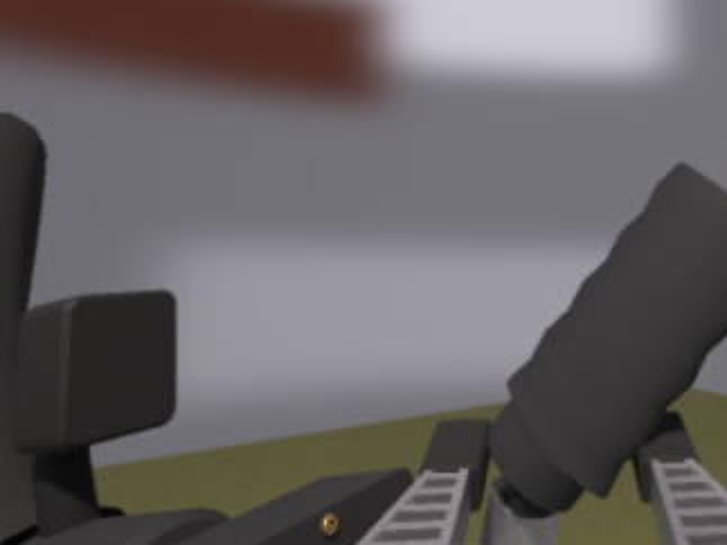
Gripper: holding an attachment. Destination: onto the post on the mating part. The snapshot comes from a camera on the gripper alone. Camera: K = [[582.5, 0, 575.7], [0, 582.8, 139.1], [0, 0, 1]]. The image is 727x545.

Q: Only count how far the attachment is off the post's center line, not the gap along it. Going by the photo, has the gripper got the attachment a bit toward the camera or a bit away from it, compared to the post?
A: A bit toward the camera, 2 mm.
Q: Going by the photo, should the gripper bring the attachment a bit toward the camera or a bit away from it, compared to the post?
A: A bit away from the camera, 2 mm.
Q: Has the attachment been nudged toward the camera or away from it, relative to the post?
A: Toward it
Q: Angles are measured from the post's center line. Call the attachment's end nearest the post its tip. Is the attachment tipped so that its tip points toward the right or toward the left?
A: Its tip points toward the left.
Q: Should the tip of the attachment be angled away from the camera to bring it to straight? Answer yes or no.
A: yes
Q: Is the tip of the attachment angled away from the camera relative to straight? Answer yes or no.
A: no
